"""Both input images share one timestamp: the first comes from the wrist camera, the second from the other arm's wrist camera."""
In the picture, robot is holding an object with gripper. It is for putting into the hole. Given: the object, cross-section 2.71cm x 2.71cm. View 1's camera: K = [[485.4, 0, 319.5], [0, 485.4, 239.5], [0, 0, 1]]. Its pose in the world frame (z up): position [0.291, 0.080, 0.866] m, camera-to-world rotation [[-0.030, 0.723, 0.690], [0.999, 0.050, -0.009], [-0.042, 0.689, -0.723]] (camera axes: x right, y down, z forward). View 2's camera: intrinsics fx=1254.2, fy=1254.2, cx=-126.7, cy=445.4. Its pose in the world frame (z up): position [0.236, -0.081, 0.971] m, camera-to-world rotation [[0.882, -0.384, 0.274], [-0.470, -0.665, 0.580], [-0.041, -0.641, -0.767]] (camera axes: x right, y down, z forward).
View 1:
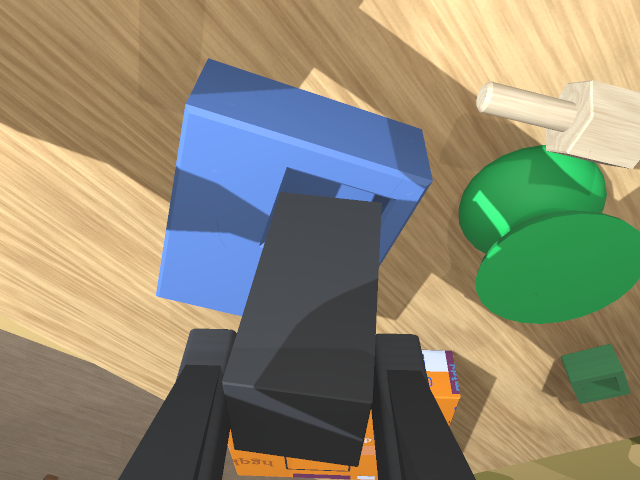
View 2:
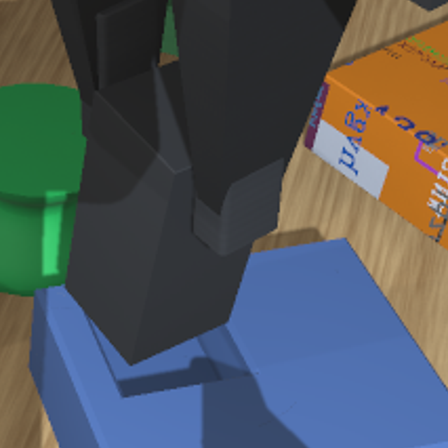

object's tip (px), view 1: [328, 234]
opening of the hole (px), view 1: [324, 224]
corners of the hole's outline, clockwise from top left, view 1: [290, 171], [391, 201], [352, 268], [263, 245]
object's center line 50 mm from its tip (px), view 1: [301, 392]
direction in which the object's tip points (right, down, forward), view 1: [0.12, -0.67, 0.74]
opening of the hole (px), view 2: [166, 335]
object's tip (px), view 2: [145, 305]
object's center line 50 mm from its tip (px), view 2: [183, 139]
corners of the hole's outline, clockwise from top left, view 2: [84, 302], [205, 281], [253, 370], [125, 393]
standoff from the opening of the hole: 12.3 mm
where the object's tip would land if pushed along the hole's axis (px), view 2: [138, 342]
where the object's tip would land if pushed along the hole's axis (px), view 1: [329, 207]
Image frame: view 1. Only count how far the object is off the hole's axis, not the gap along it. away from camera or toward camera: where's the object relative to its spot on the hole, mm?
toward camera, 7.2 mm
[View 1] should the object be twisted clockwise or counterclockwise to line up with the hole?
clockwise
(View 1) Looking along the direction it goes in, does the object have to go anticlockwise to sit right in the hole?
No
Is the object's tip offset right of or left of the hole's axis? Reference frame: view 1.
right
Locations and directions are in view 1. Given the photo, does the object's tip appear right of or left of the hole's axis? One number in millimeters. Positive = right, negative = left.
1.4
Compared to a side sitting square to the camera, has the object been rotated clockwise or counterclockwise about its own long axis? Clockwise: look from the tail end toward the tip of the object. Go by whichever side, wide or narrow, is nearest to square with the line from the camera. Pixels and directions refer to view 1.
counterclockwise
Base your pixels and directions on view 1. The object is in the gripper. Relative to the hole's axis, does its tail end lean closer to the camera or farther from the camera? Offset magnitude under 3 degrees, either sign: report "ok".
ok
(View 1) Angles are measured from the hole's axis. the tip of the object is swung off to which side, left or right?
right
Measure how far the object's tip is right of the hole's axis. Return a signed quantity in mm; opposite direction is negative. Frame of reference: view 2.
-6.2
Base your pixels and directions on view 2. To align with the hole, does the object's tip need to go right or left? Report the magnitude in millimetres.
right, 6.2 mm
